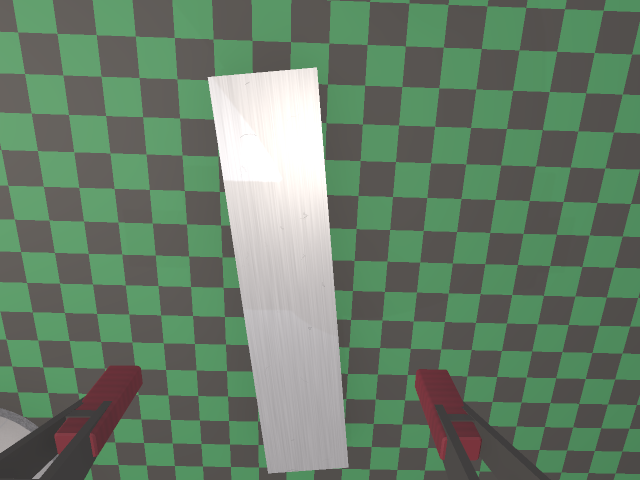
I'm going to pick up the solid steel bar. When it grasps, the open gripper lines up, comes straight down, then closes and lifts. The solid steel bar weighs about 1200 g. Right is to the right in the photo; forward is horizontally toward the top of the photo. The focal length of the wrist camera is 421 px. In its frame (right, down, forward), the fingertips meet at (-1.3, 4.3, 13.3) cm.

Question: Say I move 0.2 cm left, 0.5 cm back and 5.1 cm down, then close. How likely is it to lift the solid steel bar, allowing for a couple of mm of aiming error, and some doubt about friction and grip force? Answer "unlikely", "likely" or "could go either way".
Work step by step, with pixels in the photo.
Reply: Open fingertips: (185, 313) and (382, 316)
Their height above the table: 2.7 cm
Way in: clear.
Between the pads: nothing. They close 0.8 cm short of it.
Answer: unlikely

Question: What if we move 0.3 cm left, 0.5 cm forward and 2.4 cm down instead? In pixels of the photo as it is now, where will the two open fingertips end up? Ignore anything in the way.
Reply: (158, 323) and (393, 326)

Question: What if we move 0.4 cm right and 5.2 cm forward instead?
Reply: (132, 213) and (441, 219)

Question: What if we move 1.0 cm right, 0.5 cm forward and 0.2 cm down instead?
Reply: (176, 355) and (447, 359)
